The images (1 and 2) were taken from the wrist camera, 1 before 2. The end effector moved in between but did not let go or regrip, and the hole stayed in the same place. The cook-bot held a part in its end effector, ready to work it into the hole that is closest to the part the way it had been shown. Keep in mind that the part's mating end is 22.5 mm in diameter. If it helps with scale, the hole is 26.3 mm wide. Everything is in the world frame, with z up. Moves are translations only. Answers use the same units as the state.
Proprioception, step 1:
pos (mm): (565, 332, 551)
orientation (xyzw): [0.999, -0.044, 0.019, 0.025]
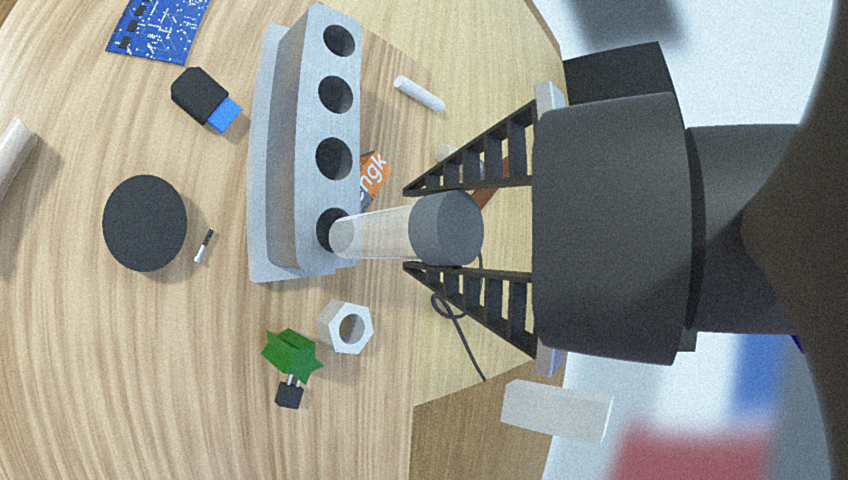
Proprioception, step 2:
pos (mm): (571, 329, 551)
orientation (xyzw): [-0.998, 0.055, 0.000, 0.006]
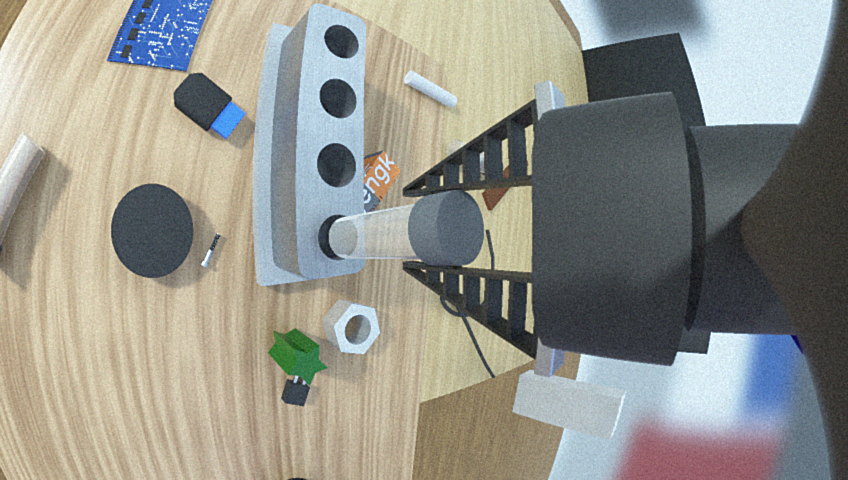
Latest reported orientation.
[-0.998, 0.055, 0.000, 0.006]

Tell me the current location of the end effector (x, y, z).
(571, 329, 551)

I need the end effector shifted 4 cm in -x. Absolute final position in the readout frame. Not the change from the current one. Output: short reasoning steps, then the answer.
Now at (571, 329, 551)
Move by (-40, 0, 0)
x: 571 - 40 = 531
y: 329 + 0 = 329
z: 551 + 0 = 551
So: (531, 329, 551)

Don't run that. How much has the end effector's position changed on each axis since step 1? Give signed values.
(6, -3, 0)

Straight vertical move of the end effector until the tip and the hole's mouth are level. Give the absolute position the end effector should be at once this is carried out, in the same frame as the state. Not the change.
(571, 329, 542)
